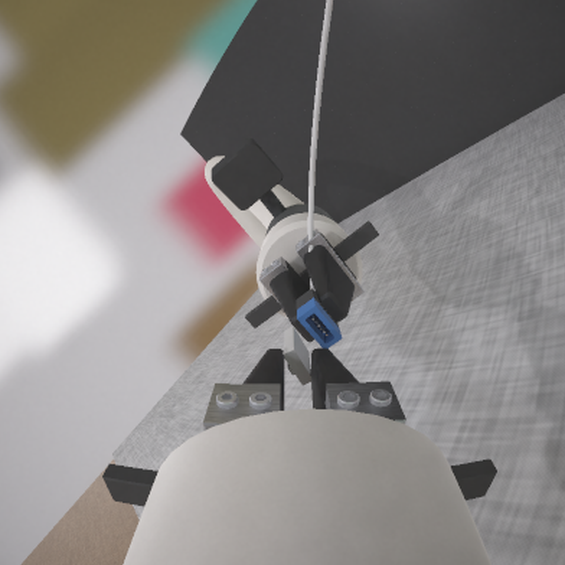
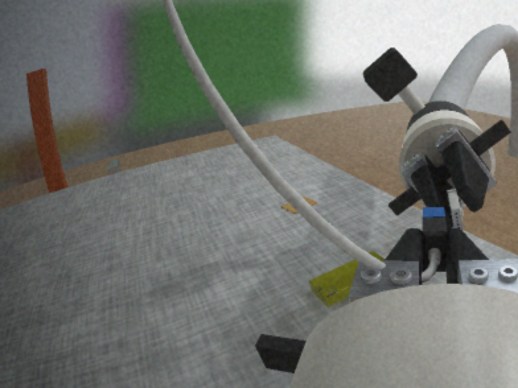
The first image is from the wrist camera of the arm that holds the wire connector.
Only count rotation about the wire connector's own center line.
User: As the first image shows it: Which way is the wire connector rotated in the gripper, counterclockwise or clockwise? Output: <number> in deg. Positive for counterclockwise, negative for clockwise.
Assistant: 28
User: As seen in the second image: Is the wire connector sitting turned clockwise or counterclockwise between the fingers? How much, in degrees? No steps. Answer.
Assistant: 28° clockwise
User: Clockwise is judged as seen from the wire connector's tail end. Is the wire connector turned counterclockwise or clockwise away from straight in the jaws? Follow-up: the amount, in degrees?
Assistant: 28° counterclockwise
